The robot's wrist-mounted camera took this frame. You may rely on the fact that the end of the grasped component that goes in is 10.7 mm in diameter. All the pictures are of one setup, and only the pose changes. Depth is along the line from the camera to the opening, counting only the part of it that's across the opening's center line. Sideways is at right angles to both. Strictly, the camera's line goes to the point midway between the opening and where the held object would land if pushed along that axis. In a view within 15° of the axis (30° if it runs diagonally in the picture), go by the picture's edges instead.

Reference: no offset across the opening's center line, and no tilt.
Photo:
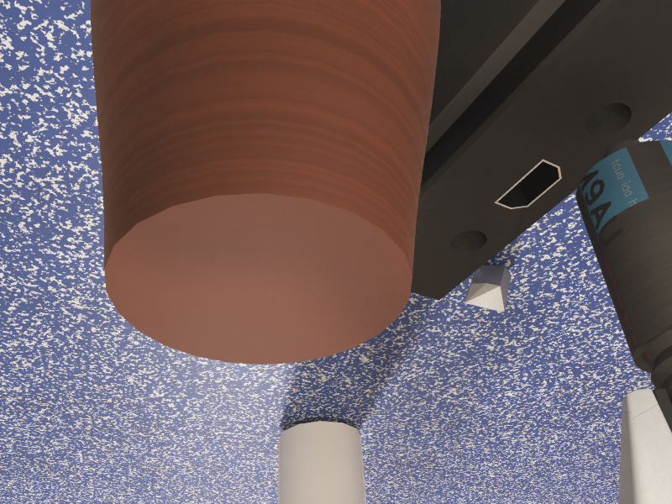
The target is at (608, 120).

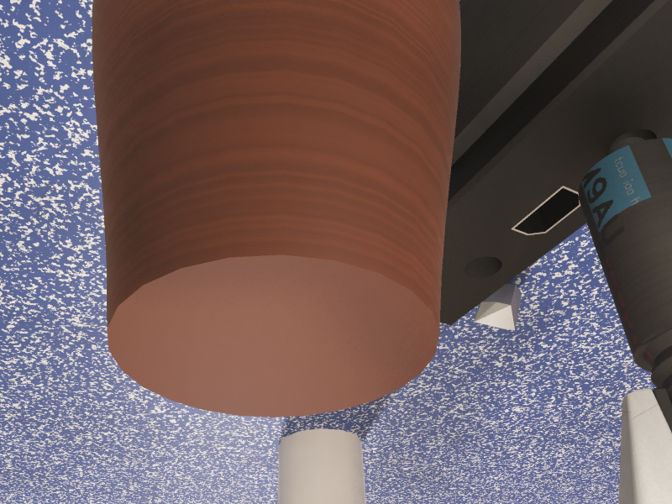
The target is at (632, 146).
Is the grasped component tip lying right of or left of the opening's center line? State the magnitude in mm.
Left, 1.9 mm
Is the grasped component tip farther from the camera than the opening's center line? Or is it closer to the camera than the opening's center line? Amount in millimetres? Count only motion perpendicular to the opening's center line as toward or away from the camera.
Closer, 1.4 mm
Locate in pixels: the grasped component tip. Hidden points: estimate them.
(626, 151)
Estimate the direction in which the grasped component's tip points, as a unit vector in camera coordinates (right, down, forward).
[-0.04, -0.81, 0.59]

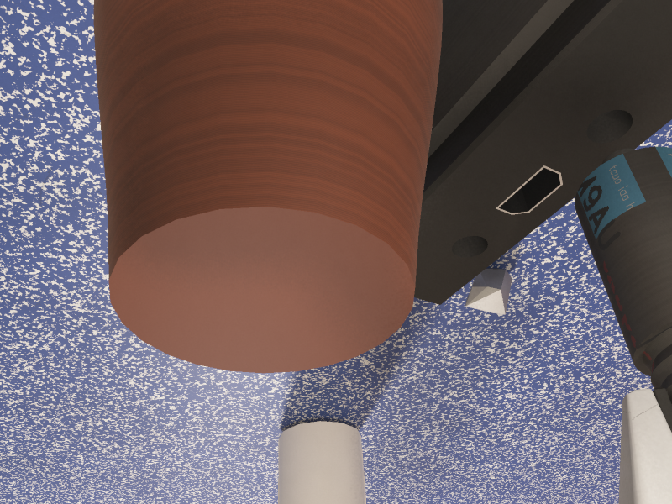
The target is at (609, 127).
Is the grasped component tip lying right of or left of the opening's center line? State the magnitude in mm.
Left, 1.0 mm
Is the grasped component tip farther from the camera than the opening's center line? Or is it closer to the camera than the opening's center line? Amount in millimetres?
Farther, 1.4 mm
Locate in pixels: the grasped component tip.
(620, 162)
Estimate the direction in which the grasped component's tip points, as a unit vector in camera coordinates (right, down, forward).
[-0.04, -0.77, 0.64]

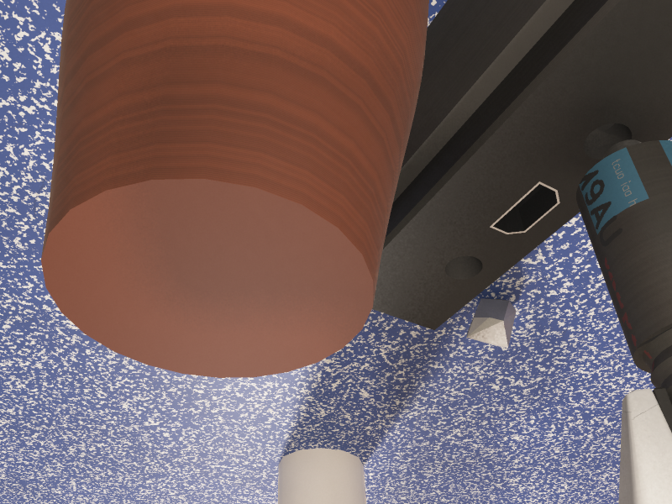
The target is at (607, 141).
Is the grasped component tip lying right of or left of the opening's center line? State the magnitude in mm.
Right, 2.3 mm
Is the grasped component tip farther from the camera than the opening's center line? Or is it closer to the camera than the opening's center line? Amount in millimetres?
Farther, 3.7 mm
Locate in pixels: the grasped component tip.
(623, 153)
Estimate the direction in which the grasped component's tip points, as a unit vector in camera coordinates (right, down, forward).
[-0.04, -0.80, 0.60]

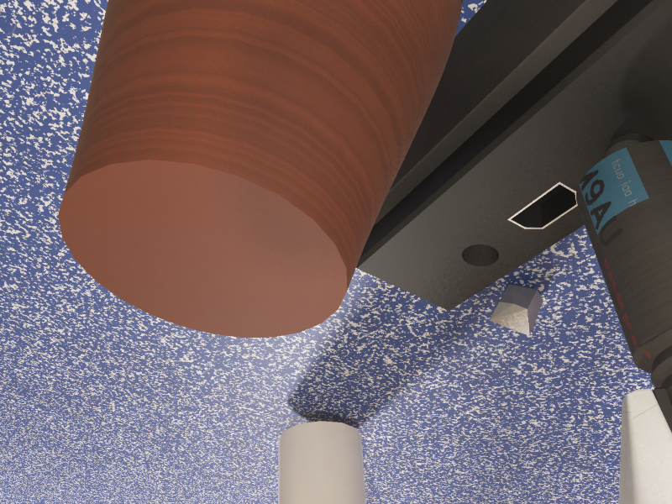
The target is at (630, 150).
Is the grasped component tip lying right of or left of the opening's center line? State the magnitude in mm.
Left, 1.8 mm
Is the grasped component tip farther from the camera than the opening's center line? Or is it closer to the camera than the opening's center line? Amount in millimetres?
Closer, 1.1 mm
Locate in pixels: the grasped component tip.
(623, 153)
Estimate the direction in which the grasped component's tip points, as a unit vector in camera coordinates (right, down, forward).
[-0.04, -0.80, 0.60]

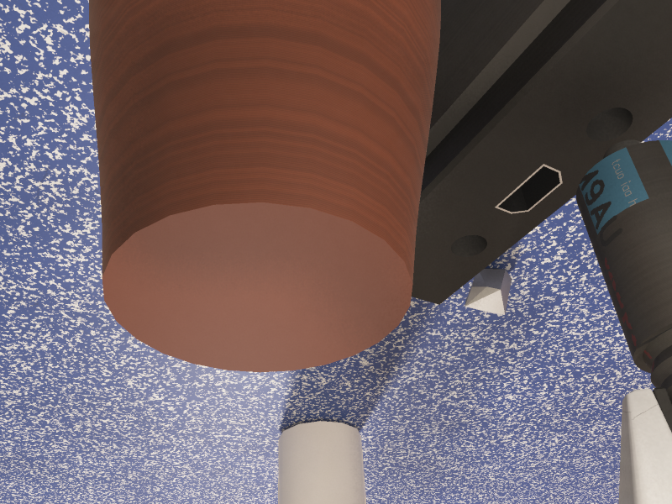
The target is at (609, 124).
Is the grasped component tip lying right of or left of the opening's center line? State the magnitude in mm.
Right, 0.2 mm
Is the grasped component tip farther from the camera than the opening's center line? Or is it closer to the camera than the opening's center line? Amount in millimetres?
Closer, 0.2 mm
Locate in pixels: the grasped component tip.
(623, 153)
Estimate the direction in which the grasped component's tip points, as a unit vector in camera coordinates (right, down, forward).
[-0.04, -0.80, 0.60]

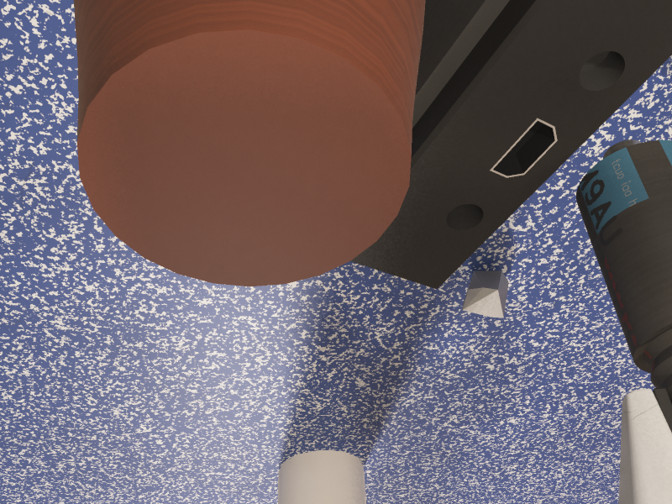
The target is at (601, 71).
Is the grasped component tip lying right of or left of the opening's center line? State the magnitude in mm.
Left, 6.1 mm
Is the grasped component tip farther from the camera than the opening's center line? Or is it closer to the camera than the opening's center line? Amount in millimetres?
Farther, 10.5 mm
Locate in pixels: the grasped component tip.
(623, 153)
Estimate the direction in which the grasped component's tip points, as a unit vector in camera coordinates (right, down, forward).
[-0.04, -0.80, 0.60]

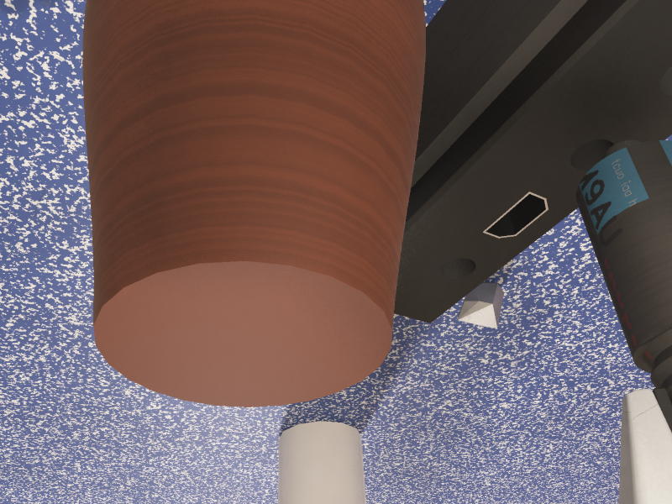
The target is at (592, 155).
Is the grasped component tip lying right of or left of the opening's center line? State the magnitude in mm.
Right, 7.1 mm
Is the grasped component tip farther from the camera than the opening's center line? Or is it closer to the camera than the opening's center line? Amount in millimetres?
Closer, 5.1 mm
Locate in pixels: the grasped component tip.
(623, 153)
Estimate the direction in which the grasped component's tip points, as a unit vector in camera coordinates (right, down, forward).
[-0.04, -0.80, 0.60]
